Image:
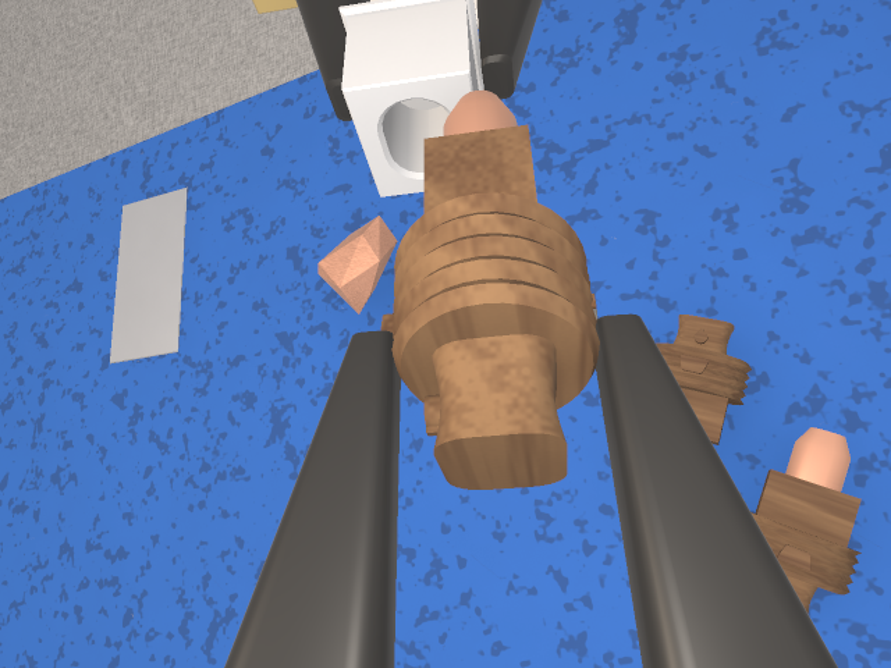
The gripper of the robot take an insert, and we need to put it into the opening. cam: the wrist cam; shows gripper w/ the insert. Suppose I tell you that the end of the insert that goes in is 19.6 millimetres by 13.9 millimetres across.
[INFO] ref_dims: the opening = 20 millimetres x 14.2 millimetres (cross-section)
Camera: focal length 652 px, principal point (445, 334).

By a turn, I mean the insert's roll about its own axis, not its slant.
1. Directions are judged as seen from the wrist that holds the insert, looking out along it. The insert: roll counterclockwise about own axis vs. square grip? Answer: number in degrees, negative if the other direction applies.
3
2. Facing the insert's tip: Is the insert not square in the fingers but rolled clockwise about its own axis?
yes
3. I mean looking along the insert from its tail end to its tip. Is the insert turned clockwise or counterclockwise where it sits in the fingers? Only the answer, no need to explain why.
counterclockwise
